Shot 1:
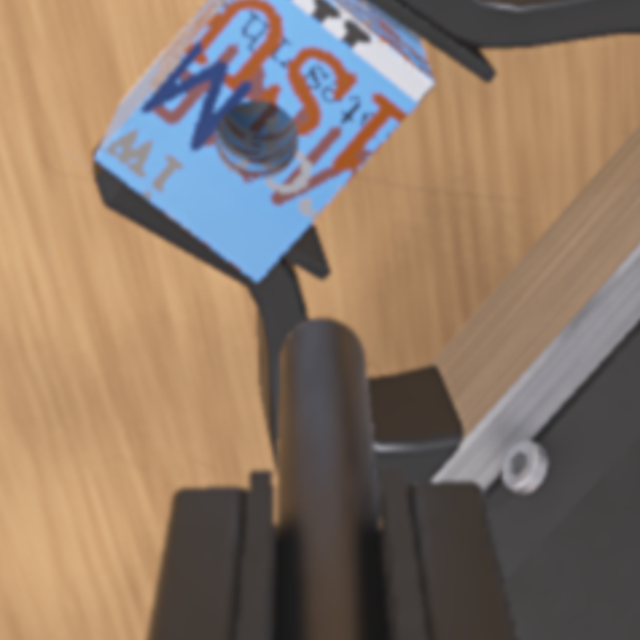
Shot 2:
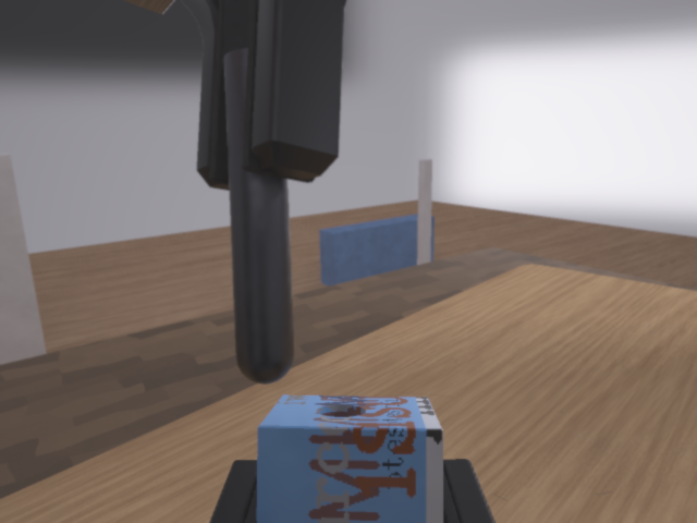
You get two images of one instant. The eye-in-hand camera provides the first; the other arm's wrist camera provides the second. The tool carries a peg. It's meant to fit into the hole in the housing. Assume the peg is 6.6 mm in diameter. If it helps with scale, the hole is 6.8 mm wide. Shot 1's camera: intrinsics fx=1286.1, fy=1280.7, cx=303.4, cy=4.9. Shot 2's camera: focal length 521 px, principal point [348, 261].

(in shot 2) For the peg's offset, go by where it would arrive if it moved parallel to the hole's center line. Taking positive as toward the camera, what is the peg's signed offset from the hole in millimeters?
+12 mm
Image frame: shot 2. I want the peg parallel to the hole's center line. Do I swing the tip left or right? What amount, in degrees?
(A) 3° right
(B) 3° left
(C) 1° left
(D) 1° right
B
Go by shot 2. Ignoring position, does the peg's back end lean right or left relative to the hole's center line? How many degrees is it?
Left, 3°
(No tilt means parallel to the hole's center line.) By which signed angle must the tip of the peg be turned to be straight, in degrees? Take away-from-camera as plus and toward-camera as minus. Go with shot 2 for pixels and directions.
-2°
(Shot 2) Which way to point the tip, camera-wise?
Toward the camera.
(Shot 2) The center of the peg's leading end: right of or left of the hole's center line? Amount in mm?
Left, 9 mm
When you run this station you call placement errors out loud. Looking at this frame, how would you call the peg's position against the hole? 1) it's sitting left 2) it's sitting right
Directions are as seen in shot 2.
1
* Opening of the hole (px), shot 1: [256, 140]
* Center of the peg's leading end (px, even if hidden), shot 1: [322, 338]
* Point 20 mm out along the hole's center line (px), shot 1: [245, 239]
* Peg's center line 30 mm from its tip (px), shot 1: [330, 620]
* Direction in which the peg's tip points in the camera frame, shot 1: [0.00, -0.28, 0.96]
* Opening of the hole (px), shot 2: [341, 410]
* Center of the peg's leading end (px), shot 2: [266, 383]
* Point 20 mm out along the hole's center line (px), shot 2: [342, 264]
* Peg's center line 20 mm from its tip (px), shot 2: [259, 205]
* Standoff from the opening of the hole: 6 mm
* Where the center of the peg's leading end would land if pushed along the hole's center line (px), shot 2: [265, 439]
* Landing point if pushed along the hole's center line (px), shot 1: [321, 303]
